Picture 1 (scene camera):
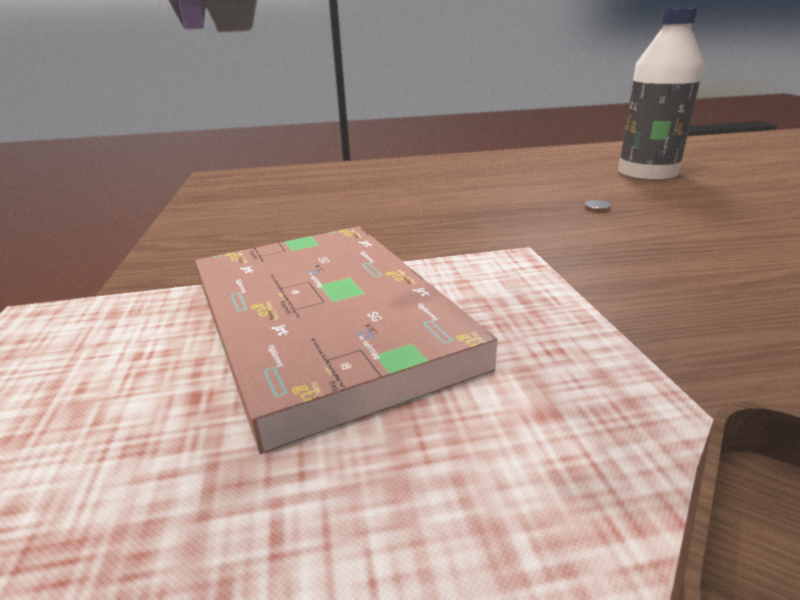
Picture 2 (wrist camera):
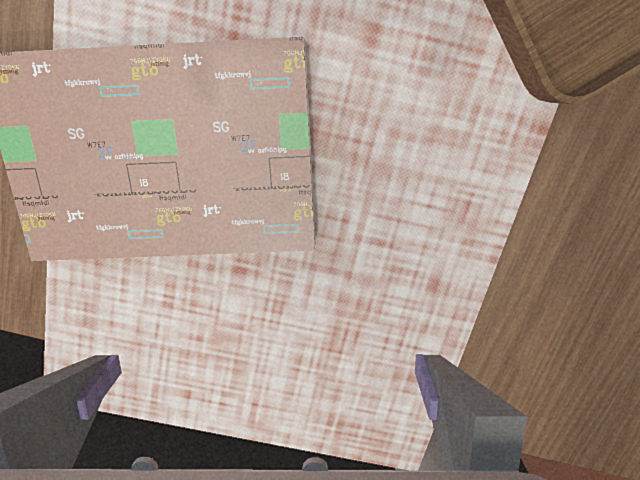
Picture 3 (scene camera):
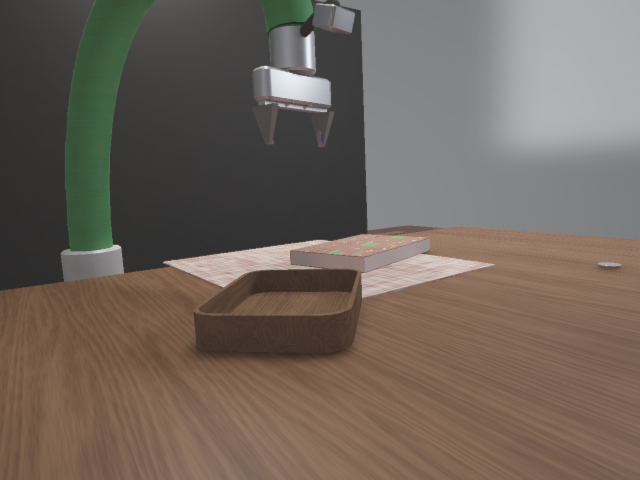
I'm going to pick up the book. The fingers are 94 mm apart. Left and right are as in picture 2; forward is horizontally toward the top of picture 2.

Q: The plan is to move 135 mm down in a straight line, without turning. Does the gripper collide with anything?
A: No.
